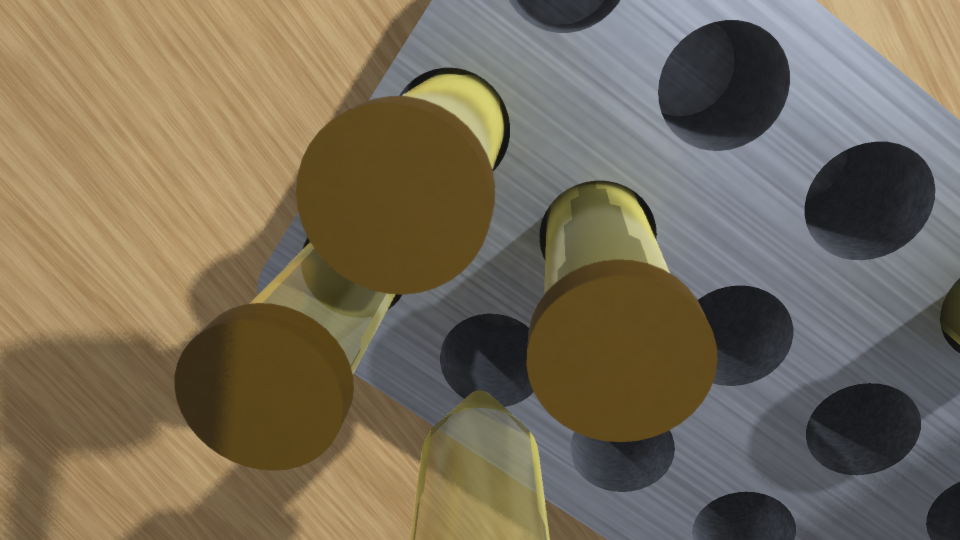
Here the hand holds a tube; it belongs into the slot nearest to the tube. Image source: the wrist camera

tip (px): (480, 401)
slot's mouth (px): (492, 361)
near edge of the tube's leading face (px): (481, 390)
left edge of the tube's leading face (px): (467, 399)
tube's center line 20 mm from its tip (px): (480, 452)
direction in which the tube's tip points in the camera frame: [0.00, -0.36, 0.93]

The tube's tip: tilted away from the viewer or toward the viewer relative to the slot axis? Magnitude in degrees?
away, 1 deg

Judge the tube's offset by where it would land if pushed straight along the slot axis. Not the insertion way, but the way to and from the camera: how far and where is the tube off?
1.0 mm too far from the camera

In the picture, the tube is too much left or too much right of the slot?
Too much left

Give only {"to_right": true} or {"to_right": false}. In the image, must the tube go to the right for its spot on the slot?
{"to_right": true}

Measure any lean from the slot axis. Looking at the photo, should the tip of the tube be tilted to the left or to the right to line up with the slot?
To the right.

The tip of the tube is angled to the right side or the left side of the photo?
It is angled to the left side.
